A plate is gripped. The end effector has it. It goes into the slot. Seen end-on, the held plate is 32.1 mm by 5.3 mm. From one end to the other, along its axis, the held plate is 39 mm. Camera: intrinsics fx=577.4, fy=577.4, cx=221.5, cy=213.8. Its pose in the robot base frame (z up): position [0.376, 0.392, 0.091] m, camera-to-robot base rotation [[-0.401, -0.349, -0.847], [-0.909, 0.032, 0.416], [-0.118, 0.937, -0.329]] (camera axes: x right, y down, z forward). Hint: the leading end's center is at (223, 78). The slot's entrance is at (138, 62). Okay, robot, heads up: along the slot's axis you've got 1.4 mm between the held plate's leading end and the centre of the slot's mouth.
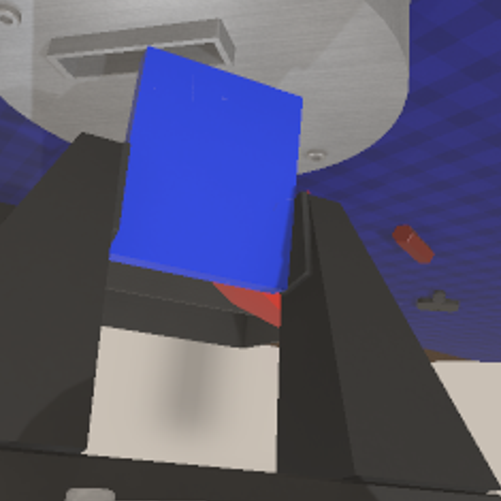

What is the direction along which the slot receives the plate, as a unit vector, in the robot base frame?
[0.00, 0.00, -1.00]
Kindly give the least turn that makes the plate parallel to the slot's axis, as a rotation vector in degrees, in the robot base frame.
[0, 0, 0]
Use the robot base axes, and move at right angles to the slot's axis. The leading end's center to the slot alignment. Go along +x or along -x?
+x
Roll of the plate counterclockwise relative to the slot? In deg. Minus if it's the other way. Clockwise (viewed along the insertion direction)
-40.6
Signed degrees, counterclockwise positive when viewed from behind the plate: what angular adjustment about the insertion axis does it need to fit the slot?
+40.6
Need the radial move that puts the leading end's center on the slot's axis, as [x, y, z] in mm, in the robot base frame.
[7.2, 15.5, 0.0]
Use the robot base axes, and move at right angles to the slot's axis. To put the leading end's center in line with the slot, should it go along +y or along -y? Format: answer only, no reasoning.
+y
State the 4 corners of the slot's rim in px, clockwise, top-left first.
(55, 59), (213, 43), (224, 64), (73, 78)
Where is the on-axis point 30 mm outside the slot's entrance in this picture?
(110, 204)
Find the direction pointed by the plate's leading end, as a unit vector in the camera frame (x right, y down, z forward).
[0.12, -0.94, 0.33]
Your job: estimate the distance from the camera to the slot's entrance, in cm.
11.8 cm
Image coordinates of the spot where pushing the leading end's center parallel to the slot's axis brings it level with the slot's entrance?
(224, 72)
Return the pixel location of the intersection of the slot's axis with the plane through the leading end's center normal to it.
(136, 68)
